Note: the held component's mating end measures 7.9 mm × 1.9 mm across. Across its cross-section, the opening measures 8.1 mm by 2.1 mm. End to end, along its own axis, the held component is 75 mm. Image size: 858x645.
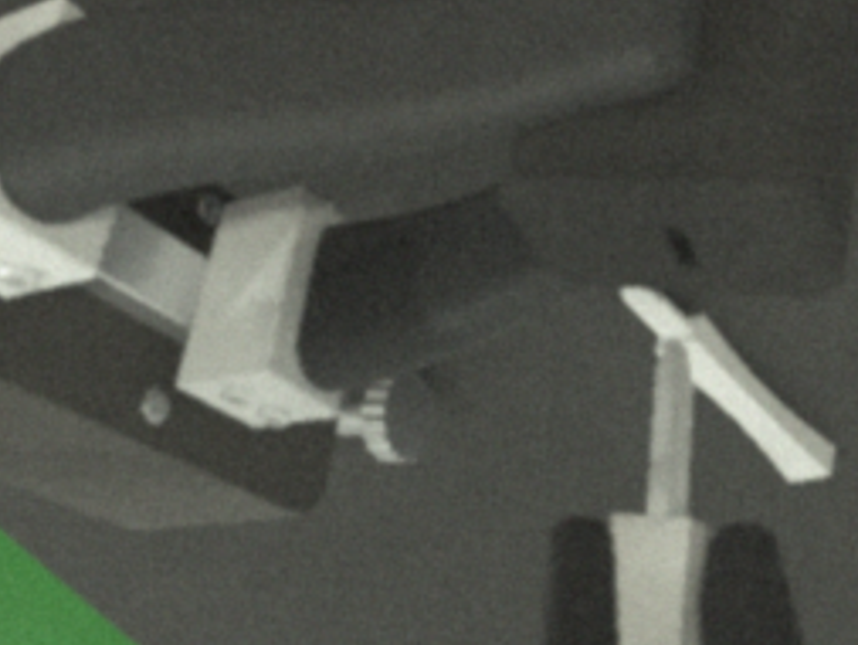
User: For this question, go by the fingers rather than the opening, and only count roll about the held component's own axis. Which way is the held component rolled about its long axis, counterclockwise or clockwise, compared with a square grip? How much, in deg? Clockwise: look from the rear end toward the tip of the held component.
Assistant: Counterclockwise, 20 deg

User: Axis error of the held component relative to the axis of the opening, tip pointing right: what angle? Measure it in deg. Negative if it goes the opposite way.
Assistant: -7

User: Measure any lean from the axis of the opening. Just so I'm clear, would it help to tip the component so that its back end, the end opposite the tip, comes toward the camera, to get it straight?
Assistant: Yes

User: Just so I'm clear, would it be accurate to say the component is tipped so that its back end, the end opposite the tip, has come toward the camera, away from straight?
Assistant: No

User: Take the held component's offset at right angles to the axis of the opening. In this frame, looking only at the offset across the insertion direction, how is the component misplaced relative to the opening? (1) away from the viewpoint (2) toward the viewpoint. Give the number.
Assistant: 1

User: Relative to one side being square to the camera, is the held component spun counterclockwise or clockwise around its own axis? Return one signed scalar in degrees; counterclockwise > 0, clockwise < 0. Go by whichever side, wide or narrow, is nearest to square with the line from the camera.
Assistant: +16

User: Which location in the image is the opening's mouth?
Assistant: (681,247)

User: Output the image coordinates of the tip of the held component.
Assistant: (677,343)

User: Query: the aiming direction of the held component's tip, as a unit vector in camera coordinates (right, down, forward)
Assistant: [0.09, -0.93, 0.36]

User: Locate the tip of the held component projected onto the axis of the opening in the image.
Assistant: (670,304)

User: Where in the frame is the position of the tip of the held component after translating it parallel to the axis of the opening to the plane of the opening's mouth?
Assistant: (687,289)
